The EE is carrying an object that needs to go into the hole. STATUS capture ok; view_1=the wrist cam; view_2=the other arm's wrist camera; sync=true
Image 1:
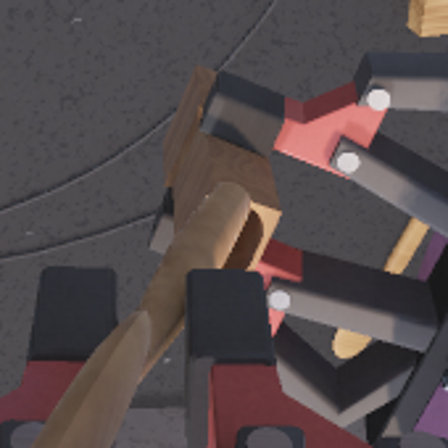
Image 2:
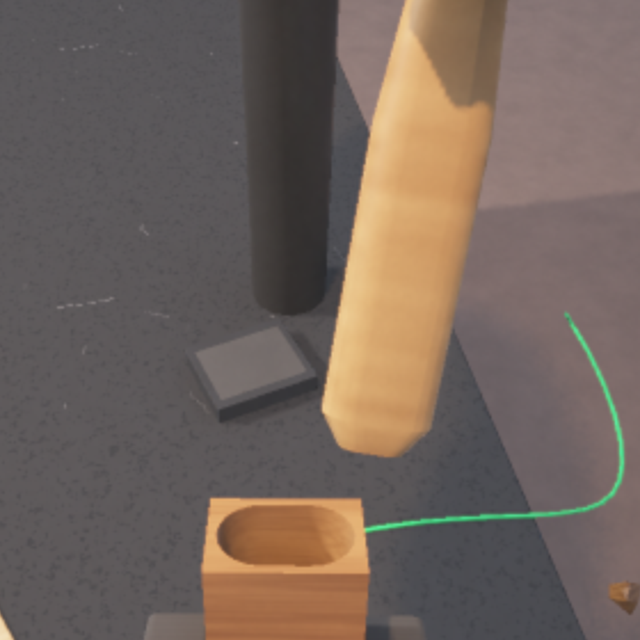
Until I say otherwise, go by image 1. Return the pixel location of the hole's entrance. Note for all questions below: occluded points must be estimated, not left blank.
[228, 242]
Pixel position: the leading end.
[225, 211]
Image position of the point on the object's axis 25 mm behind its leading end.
[201, 249]
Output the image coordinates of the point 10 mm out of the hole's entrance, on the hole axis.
[231, 270]
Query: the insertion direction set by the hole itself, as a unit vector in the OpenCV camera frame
[0.05, -0.31, 0.95]
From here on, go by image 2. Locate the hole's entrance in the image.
[285, 534]
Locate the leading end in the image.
[370, 448]
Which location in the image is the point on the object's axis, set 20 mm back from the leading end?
[401, 289]
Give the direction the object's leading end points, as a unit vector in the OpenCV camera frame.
[-0.15, 0.96, 0.26]
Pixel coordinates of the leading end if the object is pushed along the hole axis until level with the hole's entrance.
[366, 507]
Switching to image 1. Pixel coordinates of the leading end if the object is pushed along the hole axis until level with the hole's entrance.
[222, 188]
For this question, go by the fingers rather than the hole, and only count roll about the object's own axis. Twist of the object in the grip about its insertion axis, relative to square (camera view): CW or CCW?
CW
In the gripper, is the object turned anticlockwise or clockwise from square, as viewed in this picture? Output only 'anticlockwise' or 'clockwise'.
clockwise
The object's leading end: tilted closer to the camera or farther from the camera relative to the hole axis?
Farther
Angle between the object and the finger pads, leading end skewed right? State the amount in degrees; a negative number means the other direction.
13
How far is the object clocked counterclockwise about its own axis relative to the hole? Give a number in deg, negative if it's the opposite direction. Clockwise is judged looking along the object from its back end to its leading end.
-2
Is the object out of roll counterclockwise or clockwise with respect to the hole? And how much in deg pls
2° clockwise
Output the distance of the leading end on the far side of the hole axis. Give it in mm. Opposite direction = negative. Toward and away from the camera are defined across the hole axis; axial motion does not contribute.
-11.8
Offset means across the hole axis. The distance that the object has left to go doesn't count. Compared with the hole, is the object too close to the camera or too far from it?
Too close
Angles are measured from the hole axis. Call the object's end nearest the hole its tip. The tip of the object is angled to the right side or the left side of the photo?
It is angled to the right side.
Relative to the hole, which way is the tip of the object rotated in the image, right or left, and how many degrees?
Right, 10 degrees
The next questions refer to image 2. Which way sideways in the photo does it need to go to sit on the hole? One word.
left
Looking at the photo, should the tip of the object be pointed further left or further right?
It should be pointed further right.
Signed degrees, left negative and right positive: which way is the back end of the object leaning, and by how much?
+8°
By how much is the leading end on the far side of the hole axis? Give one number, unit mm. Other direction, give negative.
6.1
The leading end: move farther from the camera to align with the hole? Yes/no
No
